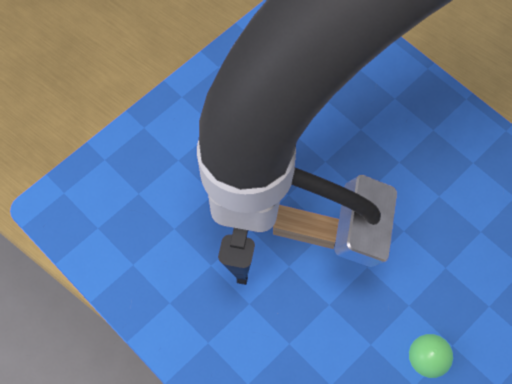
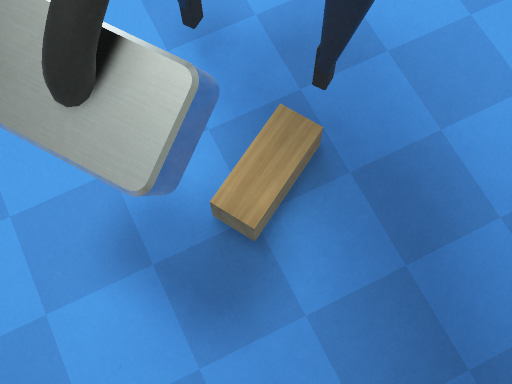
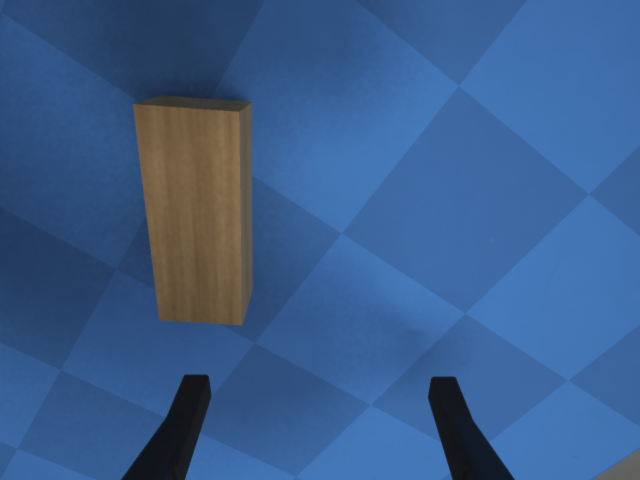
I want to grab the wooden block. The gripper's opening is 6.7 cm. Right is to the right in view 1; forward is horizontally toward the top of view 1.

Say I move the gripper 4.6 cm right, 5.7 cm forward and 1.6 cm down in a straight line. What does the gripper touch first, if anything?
The wooden block
